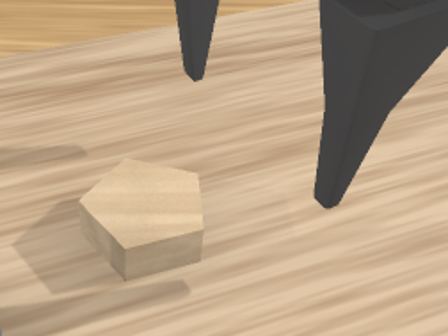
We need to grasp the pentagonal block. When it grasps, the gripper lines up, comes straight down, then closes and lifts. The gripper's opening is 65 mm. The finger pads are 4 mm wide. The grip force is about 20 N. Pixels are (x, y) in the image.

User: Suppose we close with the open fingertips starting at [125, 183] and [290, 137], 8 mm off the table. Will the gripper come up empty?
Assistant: Yes
